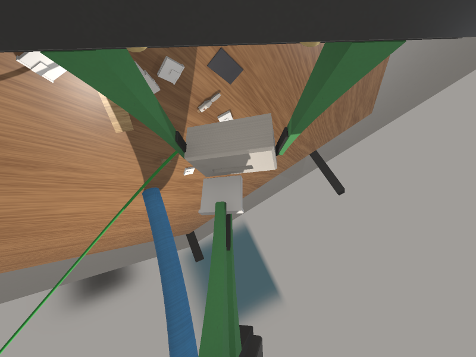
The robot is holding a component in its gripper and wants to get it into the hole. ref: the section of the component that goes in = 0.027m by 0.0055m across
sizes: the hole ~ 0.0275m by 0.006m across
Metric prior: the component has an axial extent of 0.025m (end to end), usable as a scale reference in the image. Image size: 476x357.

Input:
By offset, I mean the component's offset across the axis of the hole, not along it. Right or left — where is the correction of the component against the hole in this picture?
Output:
Right

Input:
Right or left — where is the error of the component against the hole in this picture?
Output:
Left

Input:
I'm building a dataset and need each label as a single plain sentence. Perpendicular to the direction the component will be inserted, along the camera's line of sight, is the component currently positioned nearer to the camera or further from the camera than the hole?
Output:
It is positioned further from the camera.

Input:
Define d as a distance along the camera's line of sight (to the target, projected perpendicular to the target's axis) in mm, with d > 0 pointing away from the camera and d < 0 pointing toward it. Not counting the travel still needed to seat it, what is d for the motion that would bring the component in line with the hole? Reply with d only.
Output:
-9.8

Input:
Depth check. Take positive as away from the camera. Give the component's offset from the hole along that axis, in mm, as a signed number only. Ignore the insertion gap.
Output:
+9.8

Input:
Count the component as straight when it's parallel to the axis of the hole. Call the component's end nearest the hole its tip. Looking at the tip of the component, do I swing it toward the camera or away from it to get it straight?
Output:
Toward

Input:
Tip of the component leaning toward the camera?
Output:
No
